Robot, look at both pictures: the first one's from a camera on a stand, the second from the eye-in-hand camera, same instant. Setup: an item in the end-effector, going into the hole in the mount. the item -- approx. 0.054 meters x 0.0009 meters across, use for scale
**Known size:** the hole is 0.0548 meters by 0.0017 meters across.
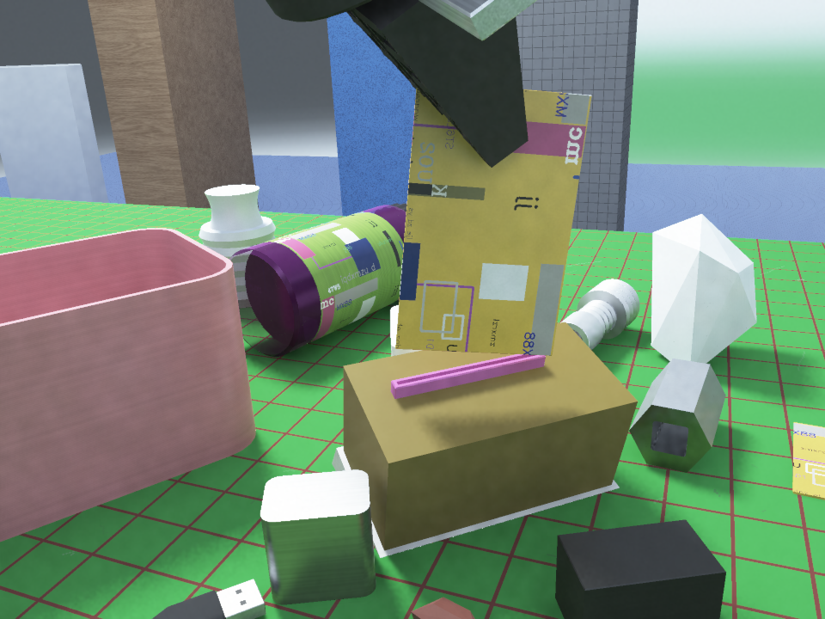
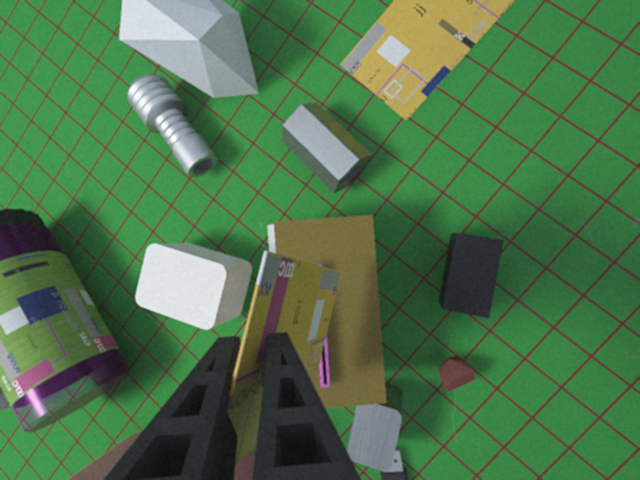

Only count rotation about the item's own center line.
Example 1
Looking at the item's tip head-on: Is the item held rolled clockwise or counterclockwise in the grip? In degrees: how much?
counterclockwise, 18 degrees
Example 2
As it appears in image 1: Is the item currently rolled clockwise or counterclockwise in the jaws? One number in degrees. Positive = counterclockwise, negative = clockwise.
-18
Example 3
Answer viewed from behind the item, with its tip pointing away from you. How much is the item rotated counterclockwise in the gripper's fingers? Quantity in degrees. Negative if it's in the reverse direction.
-18
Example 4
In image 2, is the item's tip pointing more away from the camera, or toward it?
away
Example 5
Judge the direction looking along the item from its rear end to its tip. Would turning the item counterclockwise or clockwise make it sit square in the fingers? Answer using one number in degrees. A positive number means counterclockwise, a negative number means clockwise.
18
